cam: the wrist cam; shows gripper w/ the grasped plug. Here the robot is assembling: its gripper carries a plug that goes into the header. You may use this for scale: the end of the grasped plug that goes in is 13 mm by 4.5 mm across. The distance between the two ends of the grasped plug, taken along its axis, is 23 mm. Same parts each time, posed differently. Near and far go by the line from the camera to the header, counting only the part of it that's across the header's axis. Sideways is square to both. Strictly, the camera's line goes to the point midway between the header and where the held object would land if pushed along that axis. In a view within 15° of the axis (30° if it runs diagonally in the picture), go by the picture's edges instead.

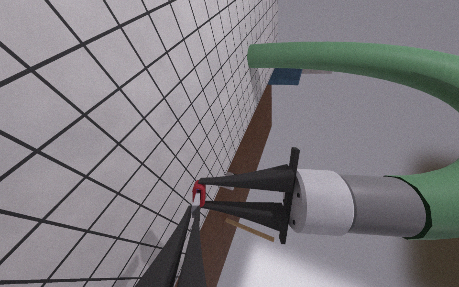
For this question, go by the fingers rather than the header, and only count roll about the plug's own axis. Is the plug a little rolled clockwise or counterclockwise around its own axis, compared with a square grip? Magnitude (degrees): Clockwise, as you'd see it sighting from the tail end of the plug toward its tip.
0°

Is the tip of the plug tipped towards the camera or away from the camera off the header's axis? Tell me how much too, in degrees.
0°

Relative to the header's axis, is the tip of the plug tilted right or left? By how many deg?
0°

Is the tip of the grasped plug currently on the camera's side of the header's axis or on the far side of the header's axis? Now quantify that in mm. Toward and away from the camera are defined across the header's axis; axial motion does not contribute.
0 mm

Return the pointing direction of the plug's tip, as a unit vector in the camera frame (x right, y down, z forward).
[-0.05, -0.25, 0.97]

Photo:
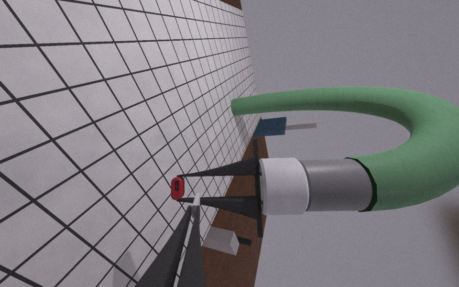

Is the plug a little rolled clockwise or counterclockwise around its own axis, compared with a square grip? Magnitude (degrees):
0°

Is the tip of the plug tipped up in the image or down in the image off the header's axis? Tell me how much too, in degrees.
up, 22°

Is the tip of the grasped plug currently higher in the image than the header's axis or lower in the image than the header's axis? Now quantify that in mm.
lower, 10 mm

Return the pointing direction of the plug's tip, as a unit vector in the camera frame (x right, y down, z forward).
[-0.05, -0.25, 0.97]

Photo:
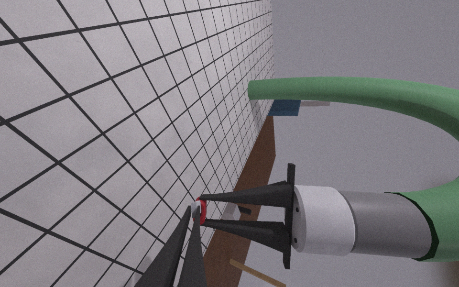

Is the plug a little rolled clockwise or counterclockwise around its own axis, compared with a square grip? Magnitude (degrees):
counterclockwise, 7°

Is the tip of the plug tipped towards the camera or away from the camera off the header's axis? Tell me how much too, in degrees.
away, 15°

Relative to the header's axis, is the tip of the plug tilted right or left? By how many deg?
right, 8°

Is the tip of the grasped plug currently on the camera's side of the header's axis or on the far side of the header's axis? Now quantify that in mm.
camera's side, 9 mm

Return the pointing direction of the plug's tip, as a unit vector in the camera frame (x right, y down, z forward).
[0.01, 0.24, 0.97]

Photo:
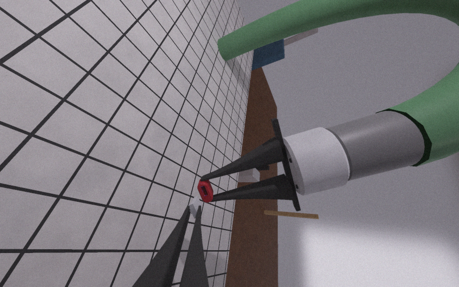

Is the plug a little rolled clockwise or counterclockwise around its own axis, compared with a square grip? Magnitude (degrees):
counterclockwise, 26°

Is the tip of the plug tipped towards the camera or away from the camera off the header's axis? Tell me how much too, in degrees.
away, 11°

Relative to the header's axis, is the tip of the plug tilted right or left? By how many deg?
right, 5°

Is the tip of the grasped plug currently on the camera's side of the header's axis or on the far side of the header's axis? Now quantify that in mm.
far side, 1 mm

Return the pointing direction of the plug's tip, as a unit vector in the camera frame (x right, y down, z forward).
[0.00, -0.04, 1.00]

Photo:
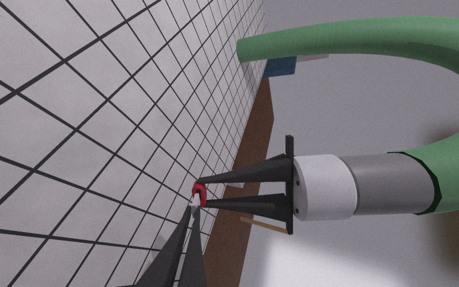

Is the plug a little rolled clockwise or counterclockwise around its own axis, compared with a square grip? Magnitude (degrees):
counterclockwise, 8°

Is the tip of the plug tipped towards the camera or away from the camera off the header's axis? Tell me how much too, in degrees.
0°

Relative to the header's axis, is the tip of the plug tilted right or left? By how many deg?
0°

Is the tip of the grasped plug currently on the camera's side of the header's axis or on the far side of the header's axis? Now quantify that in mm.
0 mm

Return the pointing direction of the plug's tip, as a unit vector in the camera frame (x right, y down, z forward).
[-0.05, -0.25, 0.97]

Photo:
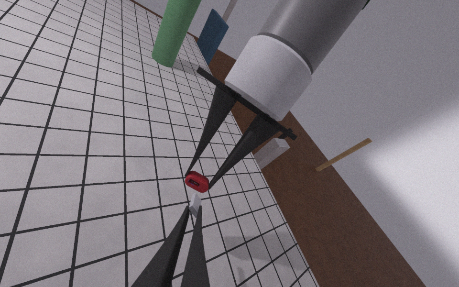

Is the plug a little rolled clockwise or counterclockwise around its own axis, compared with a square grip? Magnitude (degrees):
counterclockwise, 30°

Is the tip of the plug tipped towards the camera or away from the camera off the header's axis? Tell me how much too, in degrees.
towards, 6°

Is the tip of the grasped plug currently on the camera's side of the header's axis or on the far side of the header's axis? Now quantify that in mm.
far side, 11 mm

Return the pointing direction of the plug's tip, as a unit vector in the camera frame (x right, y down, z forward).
[-0.06, -0.31, 0.95]

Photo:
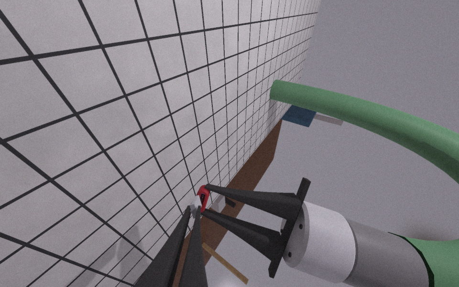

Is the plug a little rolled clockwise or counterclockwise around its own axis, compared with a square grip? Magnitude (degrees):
counterclockwise, 15°

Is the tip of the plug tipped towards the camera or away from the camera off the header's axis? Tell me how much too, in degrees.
away, 1°

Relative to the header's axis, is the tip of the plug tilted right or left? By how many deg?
right, 1°

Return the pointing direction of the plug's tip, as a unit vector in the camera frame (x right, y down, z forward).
[0.01, -0.10, 0.99]

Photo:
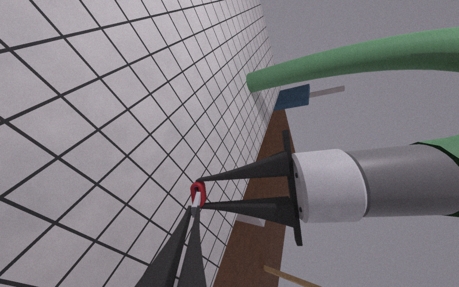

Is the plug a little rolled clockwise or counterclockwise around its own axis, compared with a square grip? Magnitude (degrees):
clockwise, 1°

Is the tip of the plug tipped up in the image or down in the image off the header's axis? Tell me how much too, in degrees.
up, 22°

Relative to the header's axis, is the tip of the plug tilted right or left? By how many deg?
left, 4°

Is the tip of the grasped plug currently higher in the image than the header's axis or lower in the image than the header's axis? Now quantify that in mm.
lower, 2 mm

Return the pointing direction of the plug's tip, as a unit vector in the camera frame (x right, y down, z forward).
[0.00, -0.40, 0.92]
